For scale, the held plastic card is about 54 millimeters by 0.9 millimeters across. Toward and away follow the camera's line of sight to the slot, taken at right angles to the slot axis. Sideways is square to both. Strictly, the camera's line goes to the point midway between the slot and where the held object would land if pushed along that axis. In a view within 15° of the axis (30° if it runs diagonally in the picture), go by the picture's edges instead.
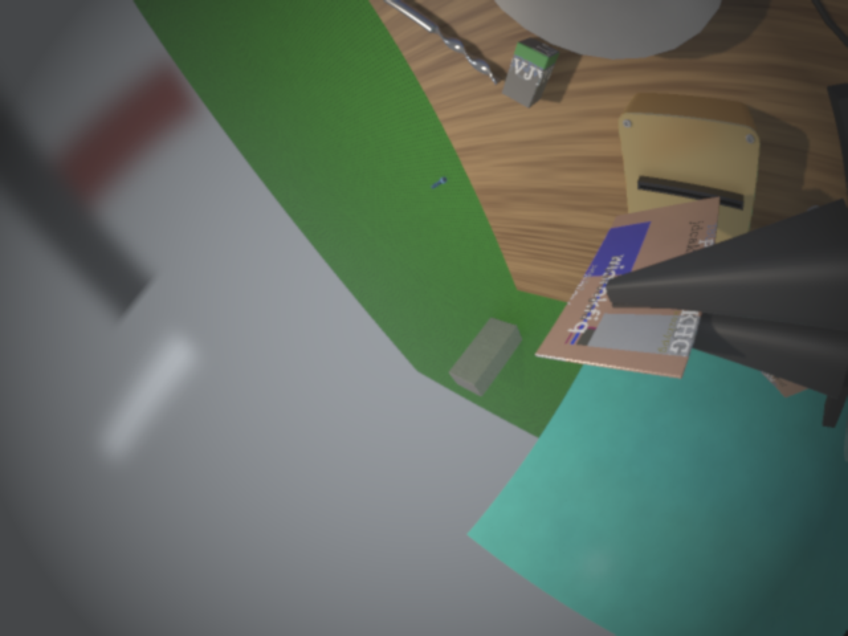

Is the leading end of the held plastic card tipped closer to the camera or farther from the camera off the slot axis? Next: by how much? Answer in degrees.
0°
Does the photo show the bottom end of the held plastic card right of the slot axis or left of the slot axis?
left
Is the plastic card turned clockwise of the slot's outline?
No.
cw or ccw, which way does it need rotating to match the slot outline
cw
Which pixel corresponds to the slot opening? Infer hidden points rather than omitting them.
[690, 194]
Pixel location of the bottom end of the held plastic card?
[665, 207]
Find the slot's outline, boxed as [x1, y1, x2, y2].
[640, 184, 740, 207]
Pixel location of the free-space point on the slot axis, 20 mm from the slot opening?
[685, 217]
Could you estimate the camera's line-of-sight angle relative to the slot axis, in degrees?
31°
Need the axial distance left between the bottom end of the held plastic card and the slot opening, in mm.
22.9 mm
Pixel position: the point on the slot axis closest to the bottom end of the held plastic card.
[685, 220]
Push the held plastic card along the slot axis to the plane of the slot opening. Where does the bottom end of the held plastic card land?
[671, 182]
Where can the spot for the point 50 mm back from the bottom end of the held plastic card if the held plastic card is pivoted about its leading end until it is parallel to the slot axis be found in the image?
[639, 283]
